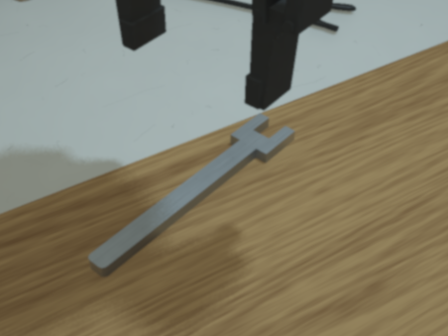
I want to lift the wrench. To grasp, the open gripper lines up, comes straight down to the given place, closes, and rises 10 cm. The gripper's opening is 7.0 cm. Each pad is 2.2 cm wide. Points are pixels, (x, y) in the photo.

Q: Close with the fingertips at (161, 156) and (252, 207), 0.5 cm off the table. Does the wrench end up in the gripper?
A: Yes
